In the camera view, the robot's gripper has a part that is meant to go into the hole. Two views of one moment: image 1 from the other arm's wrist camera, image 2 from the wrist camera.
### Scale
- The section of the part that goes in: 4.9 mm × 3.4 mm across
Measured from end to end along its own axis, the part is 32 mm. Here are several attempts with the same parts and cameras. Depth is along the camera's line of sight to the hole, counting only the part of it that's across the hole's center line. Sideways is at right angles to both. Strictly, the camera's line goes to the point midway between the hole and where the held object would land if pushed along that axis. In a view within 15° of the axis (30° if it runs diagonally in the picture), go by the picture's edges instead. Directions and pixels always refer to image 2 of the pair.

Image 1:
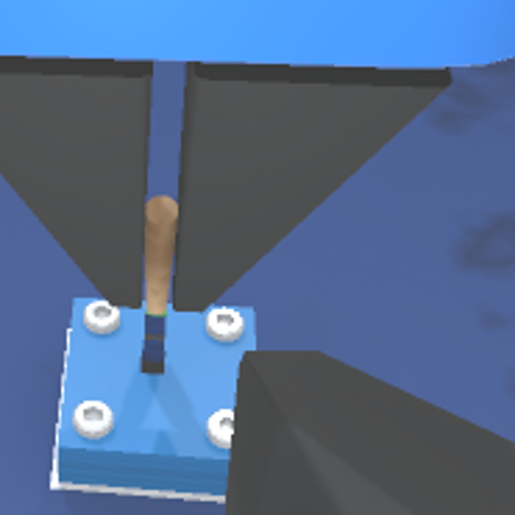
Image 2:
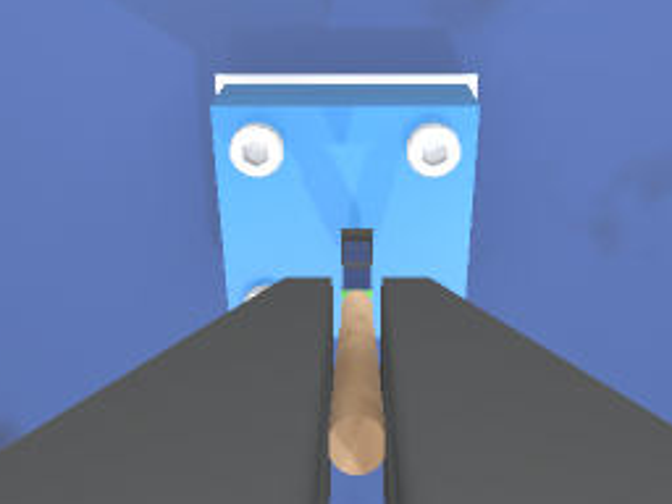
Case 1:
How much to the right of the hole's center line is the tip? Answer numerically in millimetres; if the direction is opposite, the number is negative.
0.0

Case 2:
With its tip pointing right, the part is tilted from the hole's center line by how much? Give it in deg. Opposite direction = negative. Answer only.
0.0

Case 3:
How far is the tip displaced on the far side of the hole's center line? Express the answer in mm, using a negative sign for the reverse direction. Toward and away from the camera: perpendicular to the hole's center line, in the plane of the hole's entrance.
0.0
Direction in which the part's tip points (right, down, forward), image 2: [0.00, -0.40, 0.91]

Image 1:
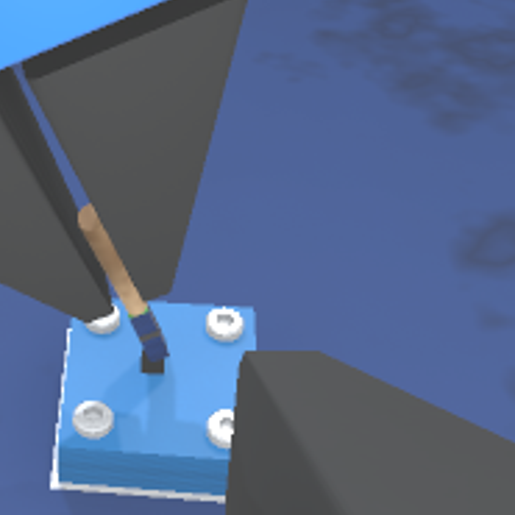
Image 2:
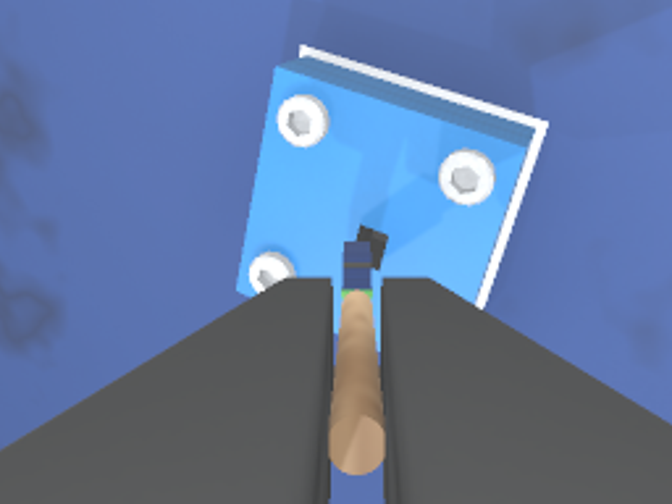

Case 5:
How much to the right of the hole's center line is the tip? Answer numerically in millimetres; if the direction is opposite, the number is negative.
-0.4

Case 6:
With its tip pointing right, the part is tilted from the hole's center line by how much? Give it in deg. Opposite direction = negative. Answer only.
-19.4

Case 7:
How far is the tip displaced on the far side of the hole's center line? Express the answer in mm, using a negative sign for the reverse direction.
1.0
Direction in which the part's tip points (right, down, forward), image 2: [0.00, -0.40, 0.91]
